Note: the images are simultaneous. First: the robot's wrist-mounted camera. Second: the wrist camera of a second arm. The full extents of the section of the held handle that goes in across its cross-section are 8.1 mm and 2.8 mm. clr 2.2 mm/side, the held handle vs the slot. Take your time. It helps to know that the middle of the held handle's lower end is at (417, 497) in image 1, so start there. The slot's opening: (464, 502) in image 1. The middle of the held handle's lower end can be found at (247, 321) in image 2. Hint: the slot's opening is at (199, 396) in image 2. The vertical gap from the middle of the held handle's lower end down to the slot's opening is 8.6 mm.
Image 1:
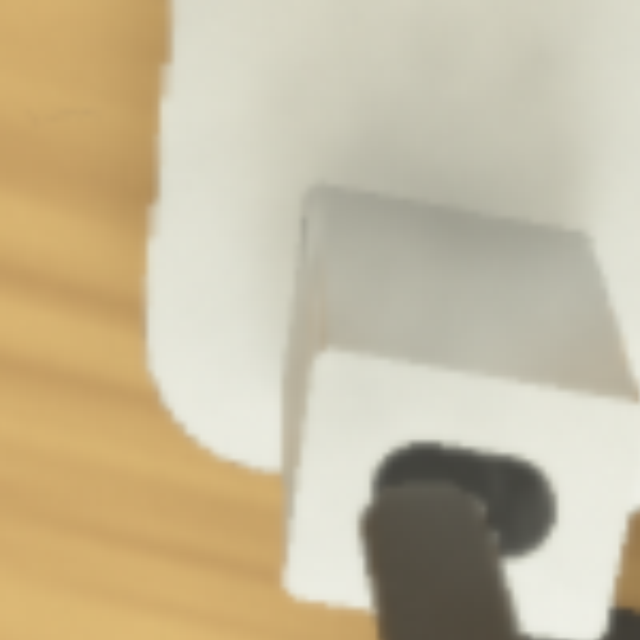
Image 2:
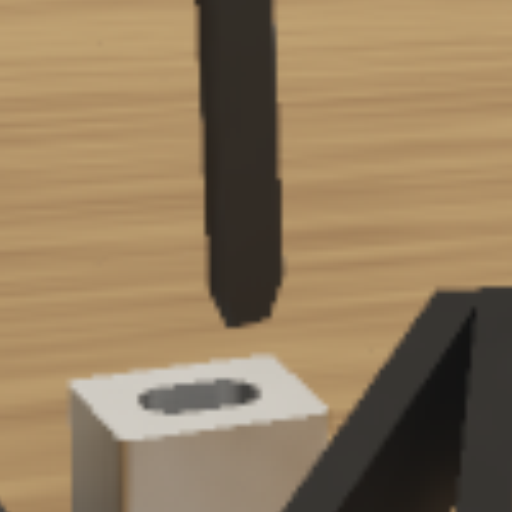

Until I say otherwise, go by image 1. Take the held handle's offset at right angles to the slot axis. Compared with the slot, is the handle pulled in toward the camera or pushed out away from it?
Pulled in
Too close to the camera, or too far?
Too close.
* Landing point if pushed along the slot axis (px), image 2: (247, 401)
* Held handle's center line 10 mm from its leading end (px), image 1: (432, 560)
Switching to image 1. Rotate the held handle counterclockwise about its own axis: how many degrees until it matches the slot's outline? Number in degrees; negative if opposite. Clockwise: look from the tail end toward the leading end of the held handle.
-13
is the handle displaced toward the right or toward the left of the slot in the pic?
toward the left
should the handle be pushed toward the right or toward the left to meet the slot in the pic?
toward the right
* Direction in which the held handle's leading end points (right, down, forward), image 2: [-0.03, 0.91, 0.42]
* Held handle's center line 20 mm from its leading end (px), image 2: (240, 127)
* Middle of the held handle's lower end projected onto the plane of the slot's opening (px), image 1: (411, 448)
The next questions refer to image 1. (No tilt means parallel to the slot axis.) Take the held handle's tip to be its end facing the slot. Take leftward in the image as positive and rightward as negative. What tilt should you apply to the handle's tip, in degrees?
-3°
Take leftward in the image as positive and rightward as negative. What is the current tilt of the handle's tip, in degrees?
3°
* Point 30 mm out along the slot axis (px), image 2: (199, 106)
